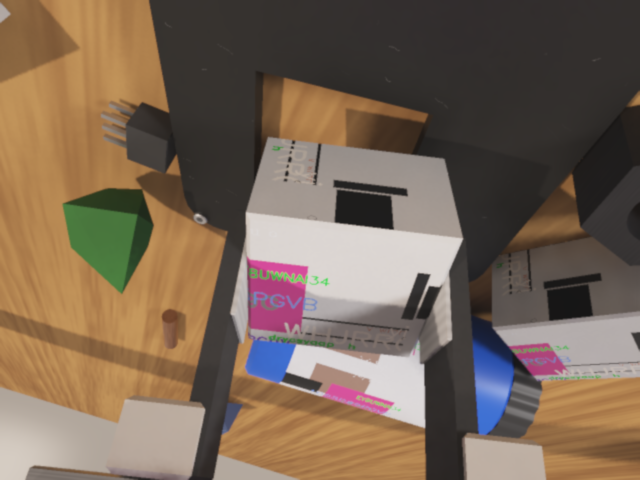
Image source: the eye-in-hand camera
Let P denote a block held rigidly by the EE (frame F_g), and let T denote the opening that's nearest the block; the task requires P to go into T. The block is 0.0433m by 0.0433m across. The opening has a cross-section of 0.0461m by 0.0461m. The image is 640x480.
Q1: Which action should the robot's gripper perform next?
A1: Swing the block's tail end 6 deg to the left and 12 deg away from the viewer, pivoting on its leading end. Turn it 3 deg clockwise, as seen from its tail end. Shift the block 7.9 mm to the left and 3.1 mm toward the viewer. Then guide it straight in.
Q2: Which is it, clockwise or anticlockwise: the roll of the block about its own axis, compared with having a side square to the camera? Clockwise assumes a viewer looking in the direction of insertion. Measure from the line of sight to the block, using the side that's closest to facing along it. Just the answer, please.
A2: clockwise
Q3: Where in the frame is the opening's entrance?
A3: (330, 157)
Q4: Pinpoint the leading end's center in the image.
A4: (344, 213)
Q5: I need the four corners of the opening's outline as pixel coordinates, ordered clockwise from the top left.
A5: (255, 70), (433, 115), (387, 223), (253, 189)
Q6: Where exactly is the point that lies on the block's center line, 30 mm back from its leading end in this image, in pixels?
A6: (340, 296)
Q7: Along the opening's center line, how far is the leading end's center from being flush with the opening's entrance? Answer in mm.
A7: 16.2 mm
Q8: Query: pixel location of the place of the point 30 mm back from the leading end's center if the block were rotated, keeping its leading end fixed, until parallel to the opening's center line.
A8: (321, 307)
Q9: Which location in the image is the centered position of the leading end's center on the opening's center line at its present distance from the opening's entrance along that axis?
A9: (318, 198)
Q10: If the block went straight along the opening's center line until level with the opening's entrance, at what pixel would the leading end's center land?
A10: (354, 171)
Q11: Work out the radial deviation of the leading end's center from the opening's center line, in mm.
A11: 8.5 mm
